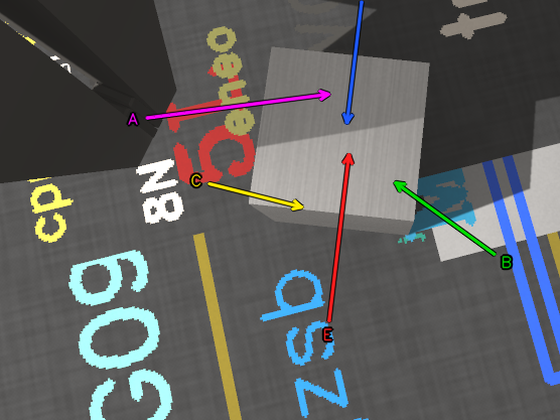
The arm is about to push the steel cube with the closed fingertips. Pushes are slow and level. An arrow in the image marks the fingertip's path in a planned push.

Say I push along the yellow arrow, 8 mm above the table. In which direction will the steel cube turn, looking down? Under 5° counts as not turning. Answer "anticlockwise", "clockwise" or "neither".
anticlockwise
